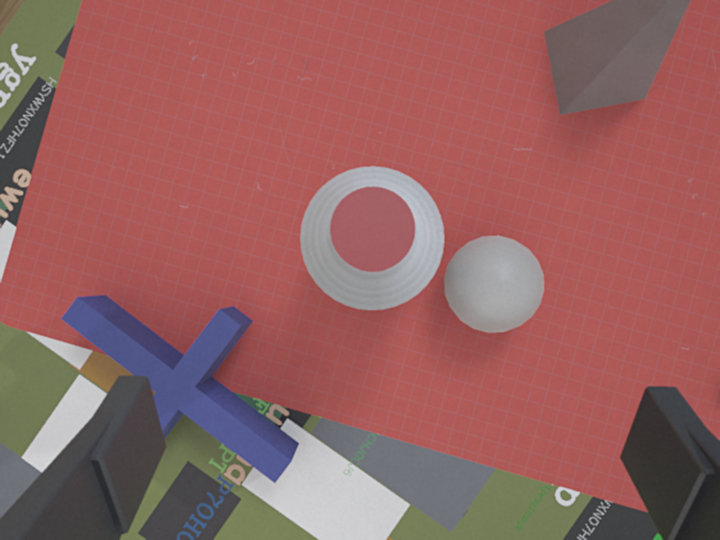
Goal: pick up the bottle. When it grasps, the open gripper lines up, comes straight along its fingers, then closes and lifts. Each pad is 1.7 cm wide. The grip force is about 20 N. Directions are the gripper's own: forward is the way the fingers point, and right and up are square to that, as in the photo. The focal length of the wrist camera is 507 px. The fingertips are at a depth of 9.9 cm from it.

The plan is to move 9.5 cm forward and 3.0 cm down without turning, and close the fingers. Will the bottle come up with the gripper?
No.
